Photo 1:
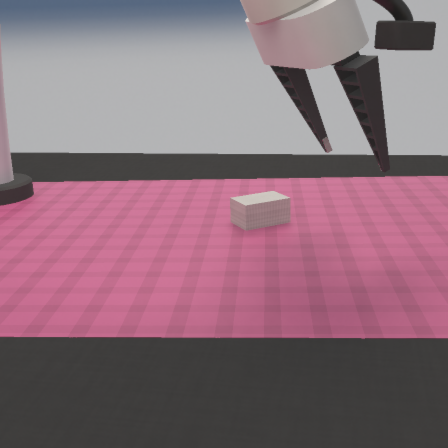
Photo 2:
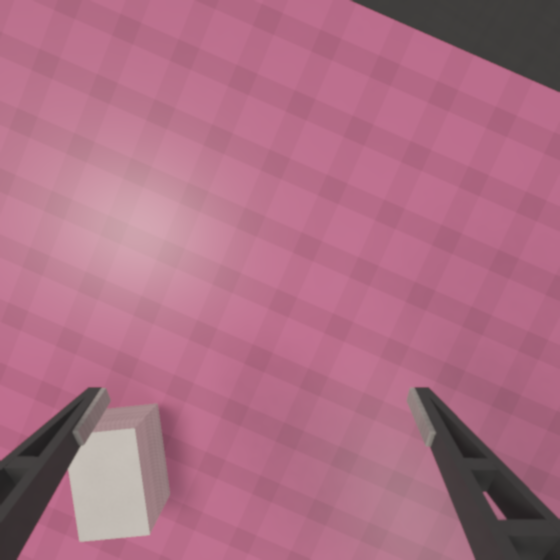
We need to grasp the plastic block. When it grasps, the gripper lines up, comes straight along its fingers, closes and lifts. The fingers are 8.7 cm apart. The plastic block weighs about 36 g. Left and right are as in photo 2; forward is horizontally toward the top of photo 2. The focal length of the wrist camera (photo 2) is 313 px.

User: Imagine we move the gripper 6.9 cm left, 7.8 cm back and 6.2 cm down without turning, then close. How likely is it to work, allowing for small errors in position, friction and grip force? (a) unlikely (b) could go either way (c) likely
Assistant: c

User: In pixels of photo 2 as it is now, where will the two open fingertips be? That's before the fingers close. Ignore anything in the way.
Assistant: [46, 493] and [217, 494]

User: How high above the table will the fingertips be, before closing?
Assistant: 0.8 cm

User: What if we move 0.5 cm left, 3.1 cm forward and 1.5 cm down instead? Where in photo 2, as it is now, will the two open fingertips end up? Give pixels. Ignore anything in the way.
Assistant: [115, 285] and [375, 283]

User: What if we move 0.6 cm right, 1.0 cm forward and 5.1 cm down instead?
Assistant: [184, 325] and [376, 324]

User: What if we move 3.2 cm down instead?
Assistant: [154, 360] and [375, 359]

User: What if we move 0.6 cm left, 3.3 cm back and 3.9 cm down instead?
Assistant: [148, 432] and [354, 432]

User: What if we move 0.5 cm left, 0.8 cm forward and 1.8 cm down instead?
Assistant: [122, 348] and [372, 347]

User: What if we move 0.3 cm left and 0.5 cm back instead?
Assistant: [100, 409] and [397, 409]
